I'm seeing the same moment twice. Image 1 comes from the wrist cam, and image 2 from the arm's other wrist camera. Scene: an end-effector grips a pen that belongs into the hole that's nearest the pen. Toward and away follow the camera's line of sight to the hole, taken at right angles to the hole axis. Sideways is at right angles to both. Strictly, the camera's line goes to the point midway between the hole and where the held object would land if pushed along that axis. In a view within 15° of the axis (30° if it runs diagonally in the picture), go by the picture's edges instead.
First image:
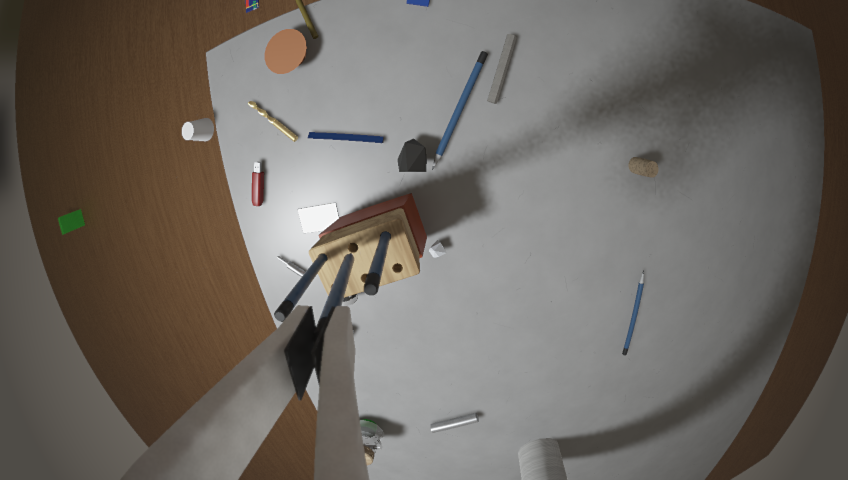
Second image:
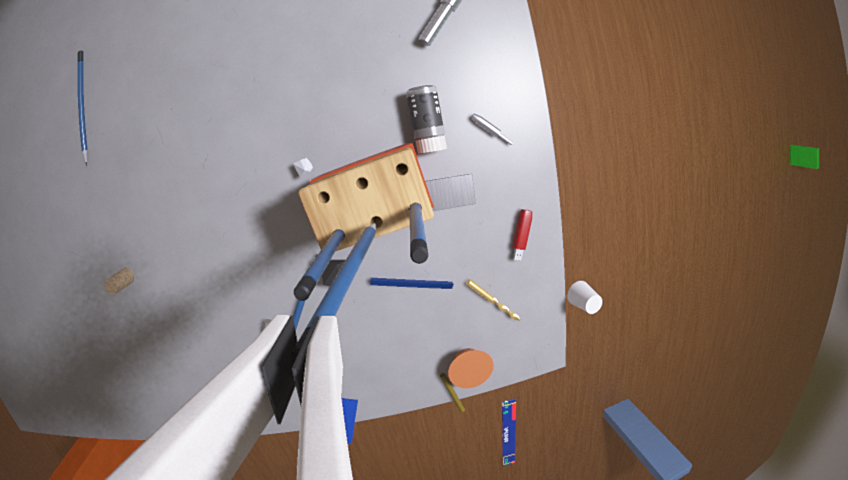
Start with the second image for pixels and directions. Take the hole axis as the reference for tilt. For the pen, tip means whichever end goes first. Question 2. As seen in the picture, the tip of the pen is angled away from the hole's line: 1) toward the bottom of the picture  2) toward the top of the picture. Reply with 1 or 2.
2
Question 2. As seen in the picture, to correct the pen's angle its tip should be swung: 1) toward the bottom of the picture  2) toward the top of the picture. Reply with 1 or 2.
1
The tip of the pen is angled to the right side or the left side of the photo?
It is angled to the right side.
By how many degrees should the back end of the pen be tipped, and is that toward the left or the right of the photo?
5.7°, toward the right.
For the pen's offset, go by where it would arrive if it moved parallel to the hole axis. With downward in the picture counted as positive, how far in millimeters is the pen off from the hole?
-2 mm
